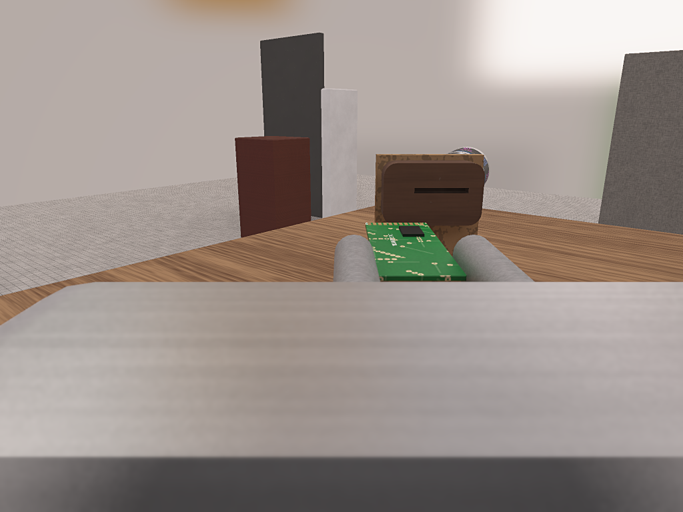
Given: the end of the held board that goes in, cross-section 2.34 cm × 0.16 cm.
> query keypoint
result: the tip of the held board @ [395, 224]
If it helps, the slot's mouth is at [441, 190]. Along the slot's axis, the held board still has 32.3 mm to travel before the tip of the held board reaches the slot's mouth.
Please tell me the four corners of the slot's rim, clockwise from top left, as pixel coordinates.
[414, 187], [468, 187], [468, 193], [414, 193]

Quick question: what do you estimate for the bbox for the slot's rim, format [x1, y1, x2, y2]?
[414, 187, 468, 193]

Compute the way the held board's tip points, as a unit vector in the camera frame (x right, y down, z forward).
[0.00, -0.29, 0.96]

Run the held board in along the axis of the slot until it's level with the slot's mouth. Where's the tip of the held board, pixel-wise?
[387, 208]

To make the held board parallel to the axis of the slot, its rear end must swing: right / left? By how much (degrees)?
0°

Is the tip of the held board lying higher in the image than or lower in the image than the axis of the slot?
Lower
